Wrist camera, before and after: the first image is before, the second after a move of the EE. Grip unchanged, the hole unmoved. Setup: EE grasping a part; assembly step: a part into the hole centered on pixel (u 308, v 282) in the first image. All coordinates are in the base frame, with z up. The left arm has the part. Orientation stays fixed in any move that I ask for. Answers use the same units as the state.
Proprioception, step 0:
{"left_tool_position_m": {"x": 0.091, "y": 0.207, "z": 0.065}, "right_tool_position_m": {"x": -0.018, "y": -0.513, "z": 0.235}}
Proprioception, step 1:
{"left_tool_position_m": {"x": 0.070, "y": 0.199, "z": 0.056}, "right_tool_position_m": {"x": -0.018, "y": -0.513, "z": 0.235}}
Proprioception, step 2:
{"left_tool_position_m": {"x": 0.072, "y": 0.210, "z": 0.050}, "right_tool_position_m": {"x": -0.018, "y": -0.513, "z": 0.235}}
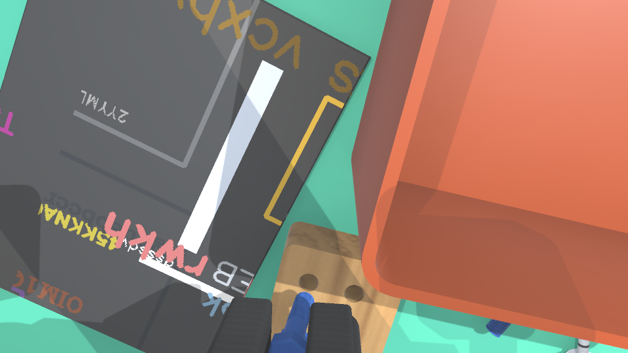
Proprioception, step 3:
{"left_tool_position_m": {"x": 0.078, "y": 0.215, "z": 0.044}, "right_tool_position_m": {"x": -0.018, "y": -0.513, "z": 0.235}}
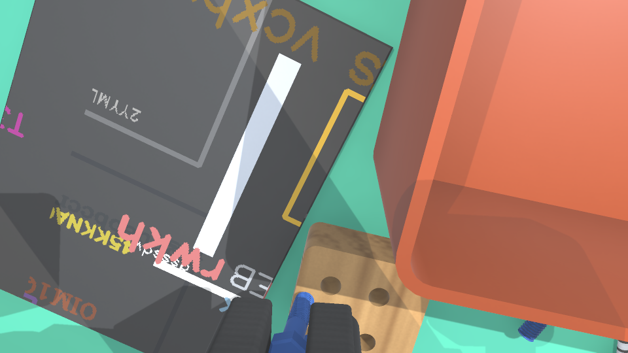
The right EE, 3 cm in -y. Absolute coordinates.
{"x": -0.018, "y": -0.543, "z": 0.235}
